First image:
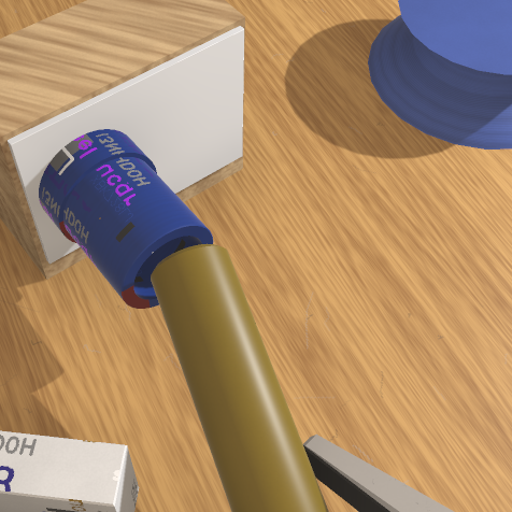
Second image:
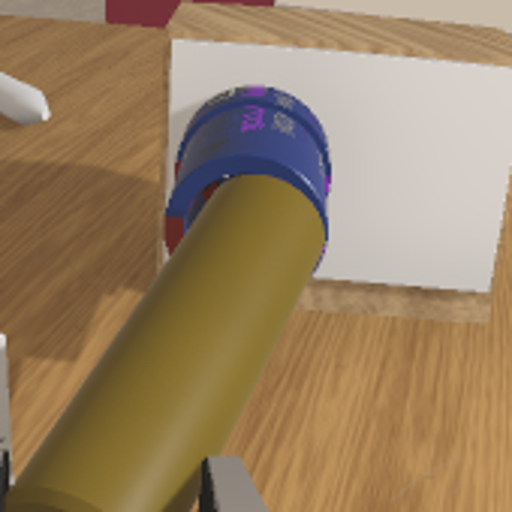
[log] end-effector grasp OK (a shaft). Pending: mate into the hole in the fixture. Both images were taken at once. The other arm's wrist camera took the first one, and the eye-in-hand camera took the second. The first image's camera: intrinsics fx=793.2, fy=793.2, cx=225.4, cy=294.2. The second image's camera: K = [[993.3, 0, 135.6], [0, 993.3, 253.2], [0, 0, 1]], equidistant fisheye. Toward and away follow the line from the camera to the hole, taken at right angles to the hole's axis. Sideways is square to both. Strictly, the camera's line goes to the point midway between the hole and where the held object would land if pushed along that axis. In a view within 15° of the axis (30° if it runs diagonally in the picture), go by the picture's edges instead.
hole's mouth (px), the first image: (169, 268)
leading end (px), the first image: (188, 261)
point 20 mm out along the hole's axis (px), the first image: (200, 304)
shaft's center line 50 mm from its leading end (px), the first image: (233, 386)
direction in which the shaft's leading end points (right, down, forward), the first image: [-0.34, -0.89, 0.31]
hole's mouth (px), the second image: (245, 232)
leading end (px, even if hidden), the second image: (268, 222)
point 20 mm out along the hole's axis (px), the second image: (241, 266)
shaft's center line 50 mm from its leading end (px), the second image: (190, 354)
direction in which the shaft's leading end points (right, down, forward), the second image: [0.42, -0.57, 0.70]
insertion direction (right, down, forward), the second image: [0.15, -0.41, 0.90]
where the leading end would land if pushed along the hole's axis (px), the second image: (268, 215)
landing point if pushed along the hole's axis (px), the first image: (180, 253)
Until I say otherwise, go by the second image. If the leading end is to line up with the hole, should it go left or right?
left
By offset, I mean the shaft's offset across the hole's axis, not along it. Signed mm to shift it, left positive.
5.4 mm
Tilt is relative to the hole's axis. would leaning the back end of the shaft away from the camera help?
no
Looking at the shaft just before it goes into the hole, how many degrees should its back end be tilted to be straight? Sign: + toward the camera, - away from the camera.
+14.5°
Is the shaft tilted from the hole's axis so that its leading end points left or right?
right
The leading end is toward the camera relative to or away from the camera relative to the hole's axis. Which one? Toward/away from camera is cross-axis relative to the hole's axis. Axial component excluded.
toward
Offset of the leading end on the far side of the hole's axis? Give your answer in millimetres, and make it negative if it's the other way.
-5.3
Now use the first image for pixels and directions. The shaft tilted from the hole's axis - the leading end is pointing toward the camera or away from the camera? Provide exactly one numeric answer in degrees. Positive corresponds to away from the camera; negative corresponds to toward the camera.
-7.6
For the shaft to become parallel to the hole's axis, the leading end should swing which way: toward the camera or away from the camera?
away
